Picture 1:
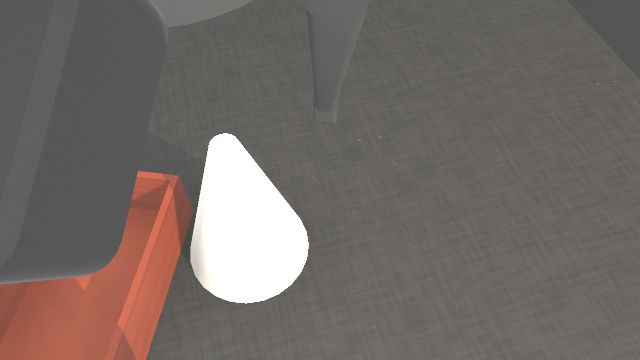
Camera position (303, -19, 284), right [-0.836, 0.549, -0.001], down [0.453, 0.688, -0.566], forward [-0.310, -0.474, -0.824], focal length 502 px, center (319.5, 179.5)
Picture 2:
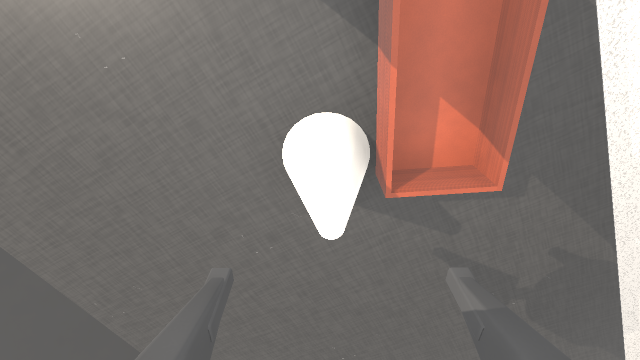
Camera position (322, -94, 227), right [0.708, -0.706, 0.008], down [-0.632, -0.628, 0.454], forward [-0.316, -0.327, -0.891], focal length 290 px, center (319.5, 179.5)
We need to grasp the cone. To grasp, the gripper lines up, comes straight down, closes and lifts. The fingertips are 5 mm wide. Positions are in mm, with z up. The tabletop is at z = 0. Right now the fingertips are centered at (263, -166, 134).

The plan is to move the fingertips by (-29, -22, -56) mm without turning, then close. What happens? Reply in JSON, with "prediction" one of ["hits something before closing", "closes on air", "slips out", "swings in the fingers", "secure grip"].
{"prediction": "closes on air"}

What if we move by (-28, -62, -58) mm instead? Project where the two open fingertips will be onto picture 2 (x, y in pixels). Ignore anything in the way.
(300, 279) and (429, 278)

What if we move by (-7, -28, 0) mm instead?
(272, 313) and (468, 312)

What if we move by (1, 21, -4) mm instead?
(195, 239) and (415, 239)
